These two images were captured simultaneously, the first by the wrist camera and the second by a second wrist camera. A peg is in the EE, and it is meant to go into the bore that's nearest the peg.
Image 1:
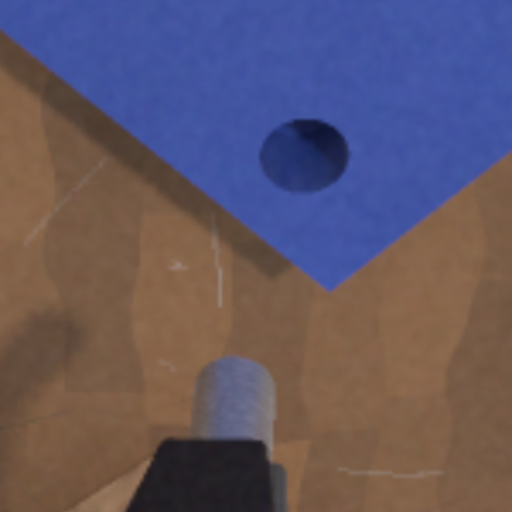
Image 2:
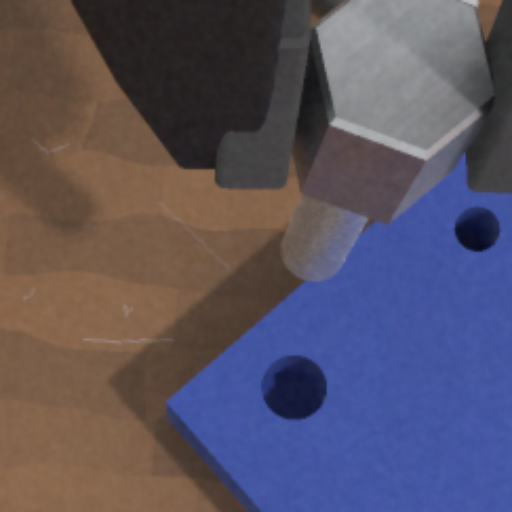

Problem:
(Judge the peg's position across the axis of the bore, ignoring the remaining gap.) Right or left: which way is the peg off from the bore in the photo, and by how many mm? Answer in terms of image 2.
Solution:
Left, 1 mm

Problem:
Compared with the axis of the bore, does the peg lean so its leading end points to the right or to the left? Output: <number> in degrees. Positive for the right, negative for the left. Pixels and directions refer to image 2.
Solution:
-5

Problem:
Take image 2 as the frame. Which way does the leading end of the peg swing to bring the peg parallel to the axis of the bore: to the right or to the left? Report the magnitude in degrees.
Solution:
5° right

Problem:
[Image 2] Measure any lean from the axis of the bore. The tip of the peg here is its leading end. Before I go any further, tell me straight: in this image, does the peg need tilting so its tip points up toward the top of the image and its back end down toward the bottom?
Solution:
Yes

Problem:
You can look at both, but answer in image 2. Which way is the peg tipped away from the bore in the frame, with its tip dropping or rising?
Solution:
dropping

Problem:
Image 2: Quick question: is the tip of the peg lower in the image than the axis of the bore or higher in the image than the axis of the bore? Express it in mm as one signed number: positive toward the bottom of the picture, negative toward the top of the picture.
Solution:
-9

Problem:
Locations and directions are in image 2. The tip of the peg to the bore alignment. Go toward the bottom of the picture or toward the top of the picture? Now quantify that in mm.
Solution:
9 mm down

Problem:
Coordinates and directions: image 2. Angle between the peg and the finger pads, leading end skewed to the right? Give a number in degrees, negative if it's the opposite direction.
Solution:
-5

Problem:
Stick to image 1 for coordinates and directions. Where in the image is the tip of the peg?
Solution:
[234, 390]

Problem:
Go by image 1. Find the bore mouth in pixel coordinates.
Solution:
[304, 156]

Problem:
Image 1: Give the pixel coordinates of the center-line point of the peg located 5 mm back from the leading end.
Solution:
[232, 425]

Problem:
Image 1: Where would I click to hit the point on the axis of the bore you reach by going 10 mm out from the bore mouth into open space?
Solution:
[312, 220]

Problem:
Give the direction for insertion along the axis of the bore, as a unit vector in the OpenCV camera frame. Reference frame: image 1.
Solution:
[-0.11, -0.73, 0.68]

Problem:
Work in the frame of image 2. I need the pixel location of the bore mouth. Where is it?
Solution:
[294, 387]

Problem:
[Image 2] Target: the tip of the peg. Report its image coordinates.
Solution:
[313, 250]

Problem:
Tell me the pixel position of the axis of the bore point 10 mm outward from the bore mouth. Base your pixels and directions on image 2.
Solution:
[301, 371]

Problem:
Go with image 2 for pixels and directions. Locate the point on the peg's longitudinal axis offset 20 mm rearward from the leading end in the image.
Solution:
[354, 165]

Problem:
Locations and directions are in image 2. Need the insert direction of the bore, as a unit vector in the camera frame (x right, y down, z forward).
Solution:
[0.00, 0.06, 1.00]

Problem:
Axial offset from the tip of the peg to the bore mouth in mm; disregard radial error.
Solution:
32 mm

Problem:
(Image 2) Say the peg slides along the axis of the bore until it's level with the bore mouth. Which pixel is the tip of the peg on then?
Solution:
[289, 323]

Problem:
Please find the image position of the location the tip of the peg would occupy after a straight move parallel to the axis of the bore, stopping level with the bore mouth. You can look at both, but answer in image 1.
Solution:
[216, 168]
